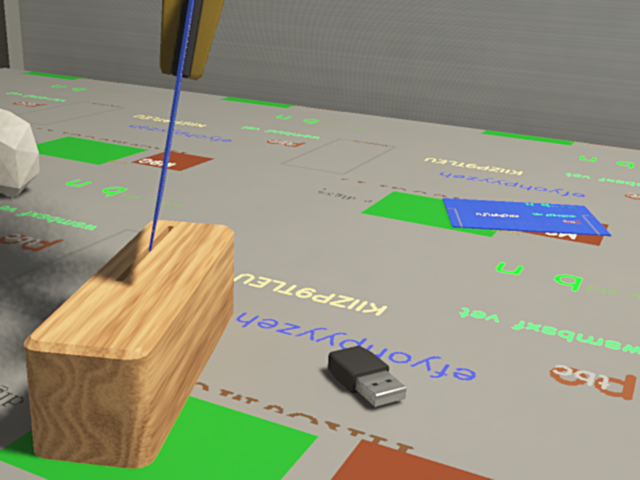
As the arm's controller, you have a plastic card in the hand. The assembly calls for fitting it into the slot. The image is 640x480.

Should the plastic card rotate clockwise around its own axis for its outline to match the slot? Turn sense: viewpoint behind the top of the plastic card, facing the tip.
yes
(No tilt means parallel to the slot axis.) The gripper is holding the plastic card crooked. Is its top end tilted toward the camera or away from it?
toward
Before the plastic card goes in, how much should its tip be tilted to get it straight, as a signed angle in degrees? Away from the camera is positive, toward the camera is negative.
-3.6°
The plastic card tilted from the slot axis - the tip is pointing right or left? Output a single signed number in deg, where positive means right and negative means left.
-10.1
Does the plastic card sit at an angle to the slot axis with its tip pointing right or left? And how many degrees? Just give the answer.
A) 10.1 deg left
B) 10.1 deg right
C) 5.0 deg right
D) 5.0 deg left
A
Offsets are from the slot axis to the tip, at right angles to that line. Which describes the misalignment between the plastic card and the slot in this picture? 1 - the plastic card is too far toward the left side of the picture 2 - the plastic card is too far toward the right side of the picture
2
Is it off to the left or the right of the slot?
right
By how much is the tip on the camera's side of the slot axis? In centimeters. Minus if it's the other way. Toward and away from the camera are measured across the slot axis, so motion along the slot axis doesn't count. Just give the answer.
0.71
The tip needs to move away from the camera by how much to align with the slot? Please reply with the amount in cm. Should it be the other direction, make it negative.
0.71
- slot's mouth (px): (147, 251)
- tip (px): (156, 219)
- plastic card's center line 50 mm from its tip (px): (180, 73)
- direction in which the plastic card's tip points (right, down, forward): [-0.22, 0.91, 0.35]
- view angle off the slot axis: 69.4 deg
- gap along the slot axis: 1.38 cm
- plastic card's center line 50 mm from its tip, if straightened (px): (151, 69)
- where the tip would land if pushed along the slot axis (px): (157, 258)
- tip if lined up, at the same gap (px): (146, 213)
